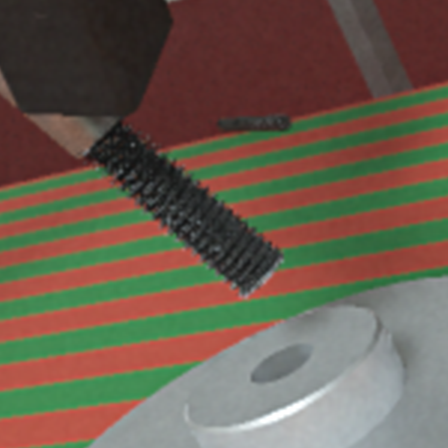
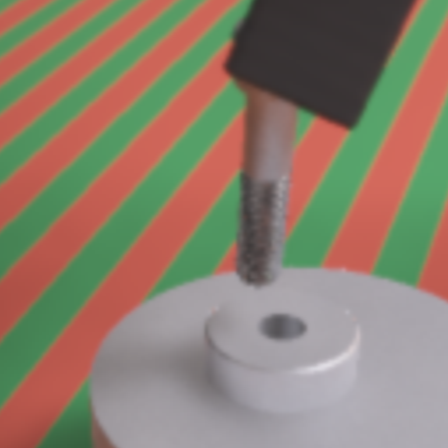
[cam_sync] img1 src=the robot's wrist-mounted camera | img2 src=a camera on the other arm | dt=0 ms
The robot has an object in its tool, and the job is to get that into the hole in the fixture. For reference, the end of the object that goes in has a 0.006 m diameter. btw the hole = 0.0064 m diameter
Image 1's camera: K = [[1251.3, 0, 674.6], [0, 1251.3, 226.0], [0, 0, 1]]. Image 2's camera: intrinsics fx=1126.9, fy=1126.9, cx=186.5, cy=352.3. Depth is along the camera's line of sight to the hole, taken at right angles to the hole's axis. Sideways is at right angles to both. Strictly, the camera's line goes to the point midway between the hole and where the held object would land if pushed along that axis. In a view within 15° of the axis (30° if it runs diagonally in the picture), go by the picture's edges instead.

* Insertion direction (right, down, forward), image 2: [0.00, 0.83, 0.56]
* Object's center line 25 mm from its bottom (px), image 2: (270, 127)
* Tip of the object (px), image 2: (257, 270)
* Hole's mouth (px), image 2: (281, 327)

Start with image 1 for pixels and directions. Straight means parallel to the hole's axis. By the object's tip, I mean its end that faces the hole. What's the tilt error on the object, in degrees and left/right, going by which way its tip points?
20° right
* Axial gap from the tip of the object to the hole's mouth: 7.9 mm
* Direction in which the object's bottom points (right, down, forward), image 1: [0.64, 0.67, 0.36]
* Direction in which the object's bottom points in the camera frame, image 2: [0.00, 0.56, 0.83]
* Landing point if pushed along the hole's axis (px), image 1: (300, 342)
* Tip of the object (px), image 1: (264, 275)
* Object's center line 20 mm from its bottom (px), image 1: (95, 130)

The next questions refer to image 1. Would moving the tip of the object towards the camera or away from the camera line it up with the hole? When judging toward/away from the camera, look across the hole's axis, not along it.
Towards

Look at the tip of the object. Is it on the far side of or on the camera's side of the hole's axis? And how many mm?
Far side, 2.5 mm
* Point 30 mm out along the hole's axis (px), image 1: (126, 85)
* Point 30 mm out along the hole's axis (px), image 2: (293, 108)
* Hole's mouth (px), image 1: (282, 363)
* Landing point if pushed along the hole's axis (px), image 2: (256, 322)
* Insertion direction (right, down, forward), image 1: [0.32, 0.85, 0.42]

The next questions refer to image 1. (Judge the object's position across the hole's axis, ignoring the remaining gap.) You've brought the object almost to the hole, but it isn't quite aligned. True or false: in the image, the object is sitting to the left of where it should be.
False

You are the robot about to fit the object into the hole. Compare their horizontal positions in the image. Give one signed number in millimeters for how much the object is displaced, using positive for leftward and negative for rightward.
-2.4 mm

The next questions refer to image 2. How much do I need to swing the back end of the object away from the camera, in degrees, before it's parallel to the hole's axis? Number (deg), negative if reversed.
22

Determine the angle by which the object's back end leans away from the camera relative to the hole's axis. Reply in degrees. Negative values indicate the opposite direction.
-22
